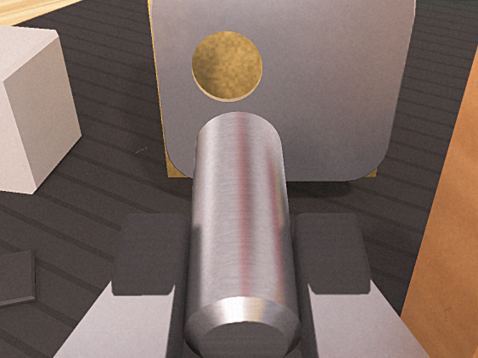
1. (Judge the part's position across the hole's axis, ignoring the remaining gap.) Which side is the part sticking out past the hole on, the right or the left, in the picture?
right
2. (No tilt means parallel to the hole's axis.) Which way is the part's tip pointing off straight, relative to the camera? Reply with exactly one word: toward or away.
toward
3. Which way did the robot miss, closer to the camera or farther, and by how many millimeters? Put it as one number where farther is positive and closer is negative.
-1.4 mm
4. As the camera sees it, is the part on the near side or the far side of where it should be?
the near side
